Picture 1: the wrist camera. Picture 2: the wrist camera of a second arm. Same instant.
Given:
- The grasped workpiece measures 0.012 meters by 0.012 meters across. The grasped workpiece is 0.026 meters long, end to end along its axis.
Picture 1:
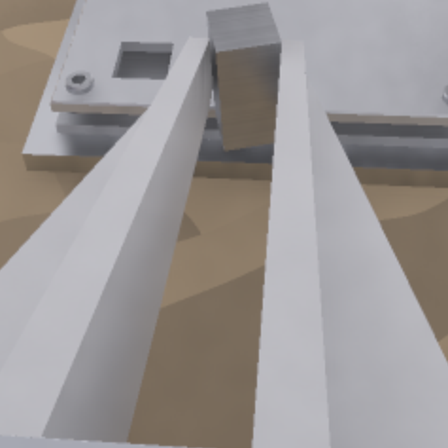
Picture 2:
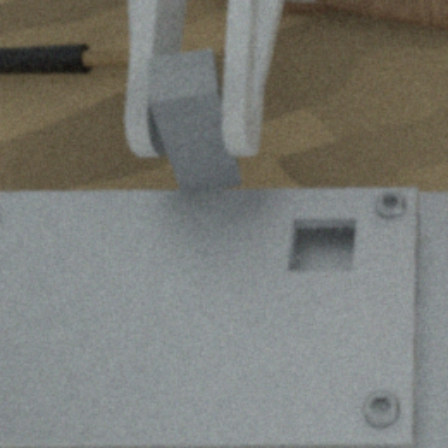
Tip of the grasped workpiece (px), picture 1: (247, 125)
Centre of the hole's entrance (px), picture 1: (143, 60)
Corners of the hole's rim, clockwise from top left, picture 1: (121, 41), (173, 43), (166, 79), (111, 77)
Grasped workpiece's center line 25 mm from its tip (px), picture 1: (243, 32)
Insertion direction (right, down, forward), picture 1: [0.03, 0.74, 0.67]
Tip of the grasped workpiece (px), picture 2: (210, 169)
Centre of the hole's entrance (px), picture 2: (322, 244)
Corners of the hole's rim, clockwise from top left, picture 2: (294, 219), (356, 218), (352, 271), (286, 271)
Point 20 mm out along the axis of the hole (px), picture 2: (308, 177)
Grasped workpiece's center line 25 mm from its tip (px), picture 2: (183, 80)
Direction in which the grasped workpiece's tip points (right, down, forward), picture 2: [0.00, 0.65, 0.76]
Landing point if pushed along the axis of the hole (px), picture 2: (210, 170)
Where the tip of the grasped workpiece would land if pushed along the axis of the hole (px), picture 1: (247, 126)
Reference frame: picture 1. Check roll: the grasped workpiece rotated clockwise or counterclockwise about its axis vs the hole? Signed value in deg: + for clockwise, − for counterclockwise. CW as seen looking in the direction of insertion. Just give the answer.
-14
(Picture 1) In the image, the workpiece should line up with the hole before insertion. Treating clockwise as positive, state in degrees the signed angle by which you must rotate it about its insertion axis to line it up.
+14°
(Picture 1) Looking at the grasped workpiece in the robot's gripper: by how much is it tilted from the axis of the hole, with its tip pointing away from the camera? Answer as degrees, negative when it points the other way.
0
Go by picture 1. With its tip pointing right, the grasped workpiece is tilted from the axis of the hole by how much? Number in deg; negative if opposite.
+1
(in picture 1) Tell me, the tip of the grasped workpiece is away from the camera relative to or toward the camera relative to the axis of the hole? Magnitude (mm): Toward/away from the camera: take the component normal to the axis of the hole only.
Toward, 23 mm
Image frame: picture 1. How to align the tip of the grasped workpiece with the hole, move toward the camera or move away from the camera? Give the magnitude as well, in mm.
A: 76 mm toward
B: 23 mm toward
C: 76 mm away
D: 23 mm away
D
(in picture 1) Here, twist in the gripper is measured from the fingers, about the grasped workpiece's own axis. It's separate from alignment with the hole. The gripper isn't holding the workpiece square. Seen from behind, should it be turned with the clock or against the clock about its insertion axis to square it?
It should be turned with the clock.
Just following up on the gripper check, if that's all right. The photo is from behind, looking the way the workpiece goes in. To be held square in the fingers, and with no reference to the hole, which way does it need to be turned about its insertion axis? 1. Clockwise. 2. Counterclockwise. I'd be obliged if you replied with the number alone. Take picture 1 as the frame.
1
